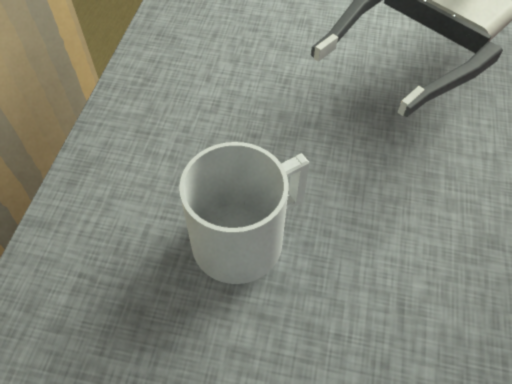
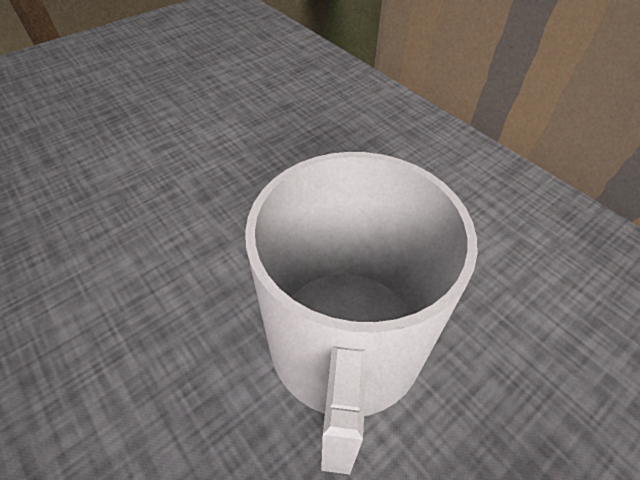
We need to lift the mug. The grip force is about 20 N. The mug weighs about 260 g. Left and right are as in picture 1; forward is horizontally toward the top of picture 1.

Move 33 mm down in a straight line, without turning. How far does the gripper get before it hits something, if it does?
All the way
